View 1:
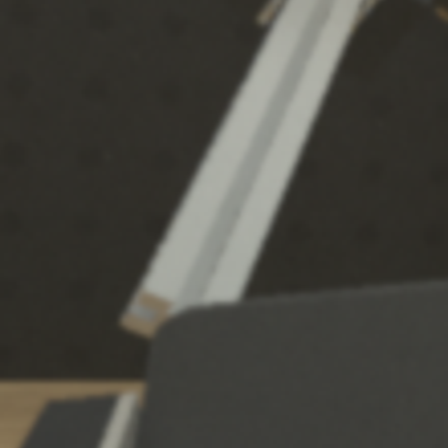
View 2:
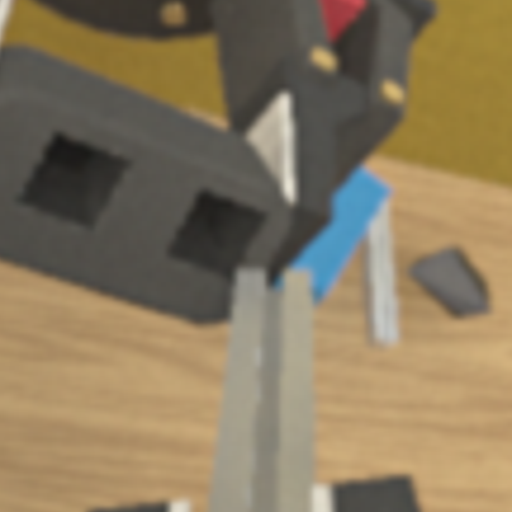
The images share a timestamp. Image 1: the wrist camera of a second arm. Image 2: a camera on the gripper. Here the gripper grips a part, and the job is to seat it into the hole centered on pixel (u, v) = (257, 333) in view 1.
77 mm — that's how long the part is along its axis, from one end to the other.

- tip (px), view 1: (173, 324)
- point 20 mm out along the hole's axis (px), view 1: (273, 172)
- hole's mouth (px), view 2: (217, 236)
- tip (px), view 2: (274, 303)
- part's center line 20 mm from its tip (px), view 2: (270, 380)
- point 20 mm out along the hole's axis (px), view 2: (249, 306)
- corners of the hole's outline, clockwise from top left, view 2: (202, 190), (268, 216), (232, 280), (165, 256)
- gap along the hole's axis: 4.1 mm
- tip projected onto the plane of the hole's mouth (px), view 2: (267, 289)
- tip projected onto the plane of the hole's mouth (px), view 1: (167, 361)

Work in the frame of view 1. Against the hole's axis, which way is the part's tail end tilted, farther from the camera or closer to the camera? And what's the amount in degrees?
1° farther

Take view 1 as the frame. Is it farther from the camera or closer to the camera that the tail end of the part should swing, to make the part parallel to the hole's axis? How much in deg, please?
1° closer

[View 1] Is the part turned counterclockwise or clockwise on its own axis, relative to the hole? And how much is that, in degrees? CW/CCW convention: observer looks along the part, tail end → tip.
28° counterclockwise

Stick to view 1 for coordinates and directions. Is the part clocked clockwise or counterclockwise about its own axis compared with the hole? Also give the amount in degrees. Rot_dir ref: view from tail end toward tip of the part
28° counterclockwise

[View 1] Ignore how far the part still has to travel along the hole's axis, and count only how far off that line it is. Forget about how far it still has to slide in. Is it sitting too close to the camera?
No

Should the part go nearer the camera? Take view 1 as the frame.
Yes

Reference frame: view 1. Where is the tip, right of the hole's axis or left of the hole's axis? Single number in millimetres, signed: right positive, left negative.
-9.1

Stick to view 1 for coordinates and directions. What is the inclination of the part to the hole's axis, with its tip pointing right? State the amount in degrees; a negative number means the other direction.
-15

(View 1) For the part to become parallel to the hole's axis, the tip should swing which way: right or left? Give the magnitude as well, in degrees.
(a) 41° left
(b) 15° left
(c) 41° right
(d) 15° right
d

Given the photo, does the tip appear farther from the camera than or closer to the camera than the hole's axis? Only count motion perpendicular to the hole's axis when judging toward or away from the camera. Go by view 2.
farther
